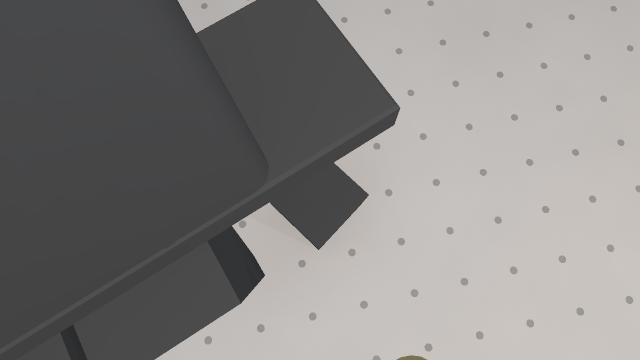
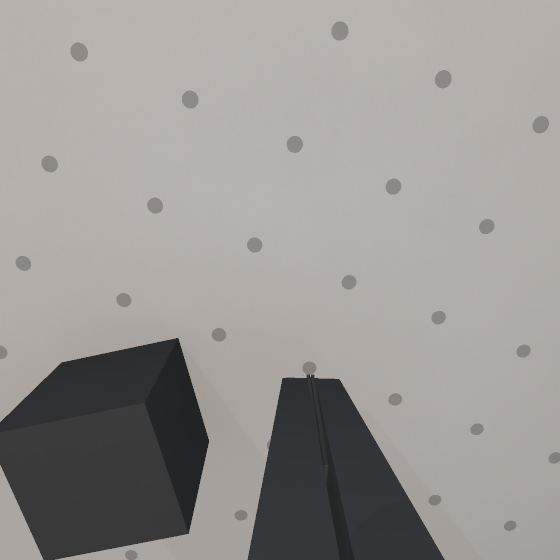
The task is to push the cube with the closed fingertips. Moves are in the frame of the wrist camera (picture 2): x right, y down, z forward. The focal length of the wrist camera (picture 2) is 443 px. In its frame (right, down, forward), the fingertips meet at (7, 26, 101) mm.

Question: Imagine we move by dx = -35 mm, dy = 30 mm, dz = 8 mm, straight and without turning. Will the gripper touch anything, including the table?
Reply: Yes.
